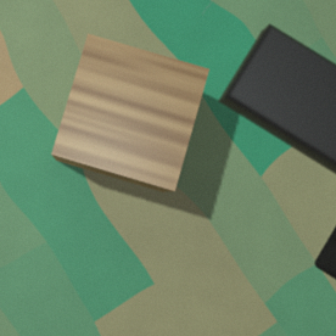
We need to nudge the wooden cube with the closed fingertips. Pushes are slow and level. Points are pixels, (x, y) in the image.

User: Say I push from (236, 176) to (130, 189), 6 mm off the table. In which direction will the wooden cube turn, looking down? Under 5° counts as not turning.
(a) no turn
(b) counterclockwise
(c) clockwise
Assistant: c
